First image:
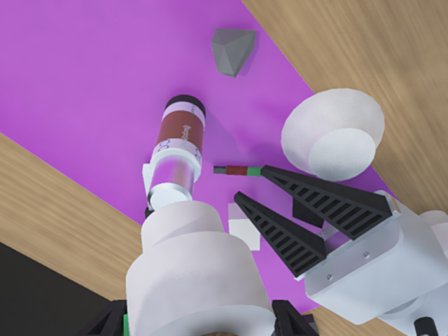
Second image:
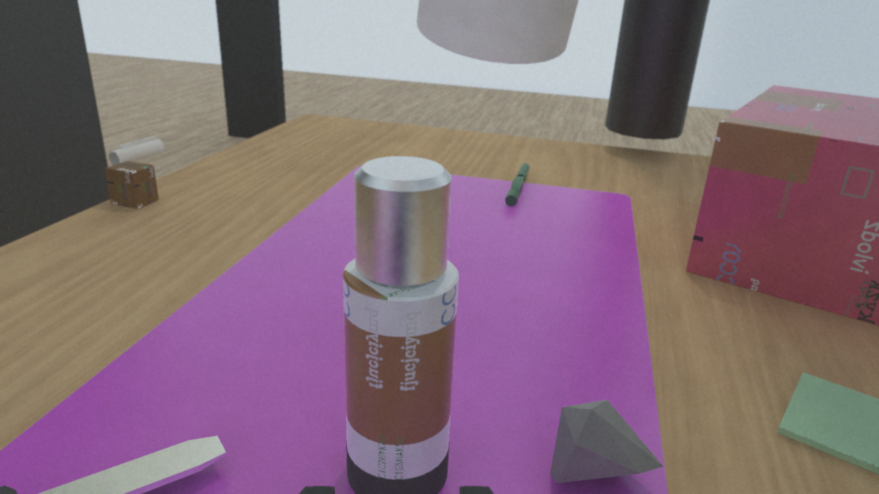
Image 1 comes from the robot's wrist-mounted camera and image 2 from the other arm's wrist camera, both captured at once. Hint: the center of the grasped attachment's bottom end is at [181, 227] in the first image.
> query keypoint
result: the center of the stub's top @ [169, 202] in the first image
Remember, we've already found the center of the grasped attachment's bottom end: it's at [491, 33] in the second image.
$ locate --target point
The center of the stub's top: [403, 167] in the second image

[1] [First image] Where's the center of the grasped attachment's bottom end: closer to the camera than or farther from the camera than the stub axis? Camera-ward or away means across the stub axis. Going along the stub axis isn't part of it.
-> Closer
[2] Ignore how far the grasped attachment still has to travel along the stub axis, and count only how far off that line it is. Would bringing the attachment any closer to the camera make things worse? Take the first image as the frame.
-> Yes
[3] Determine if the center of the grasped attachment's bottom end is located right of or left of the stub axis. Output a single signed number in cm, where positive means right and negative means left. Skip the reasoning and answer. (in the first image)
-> +0.7
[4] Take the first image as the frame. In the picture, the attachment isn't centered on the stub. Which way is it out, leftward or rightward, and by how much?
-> Rightward, 7 mm
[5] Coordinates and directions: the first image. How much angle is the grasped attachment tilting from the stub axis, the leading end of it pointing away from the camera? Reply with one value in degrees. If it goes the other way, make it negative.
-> -1
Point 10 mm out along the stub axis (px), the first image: [166, 216]
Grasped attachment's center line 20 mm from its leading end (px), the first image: [190, 267]
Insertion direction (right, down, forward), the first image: [0.00, -0.62, 0.79]
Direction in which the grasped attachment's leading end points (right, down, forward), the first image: [-0.26, -0.65, 0.71]
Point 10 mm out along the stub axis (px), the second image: [403, 126]
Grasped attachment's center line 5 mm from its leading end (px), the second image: [495, 10]
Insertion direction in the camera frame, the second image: [-0.04, 0.91, 0.41]
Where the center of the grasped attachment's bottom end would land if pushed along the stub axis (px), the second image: [481, 170]
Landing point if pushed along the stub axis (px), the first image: [187, 179]
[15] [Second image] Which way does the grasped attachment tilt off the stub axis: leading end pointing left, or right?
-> Left
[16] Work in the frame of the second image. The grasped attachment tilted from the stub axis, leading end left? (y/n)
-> Yes
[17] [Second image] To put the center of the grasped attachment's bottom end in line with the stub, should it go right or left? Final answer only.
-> Left
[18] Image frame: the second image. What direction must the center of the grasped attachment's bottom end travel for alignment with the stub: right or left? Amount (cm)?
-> 1.9 cm left
